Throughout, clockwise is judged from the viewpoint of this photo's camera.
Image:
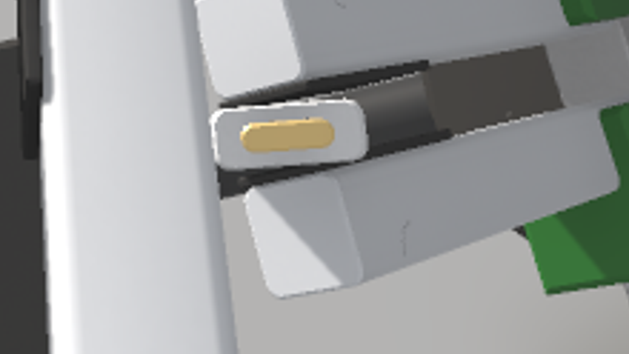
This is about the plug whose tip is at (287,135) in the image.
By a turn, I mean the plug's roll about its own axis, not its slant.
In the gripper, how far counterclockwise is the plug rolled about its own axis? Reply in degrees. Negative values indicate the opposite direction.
-8
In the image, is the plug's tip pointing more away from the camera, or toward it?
toward
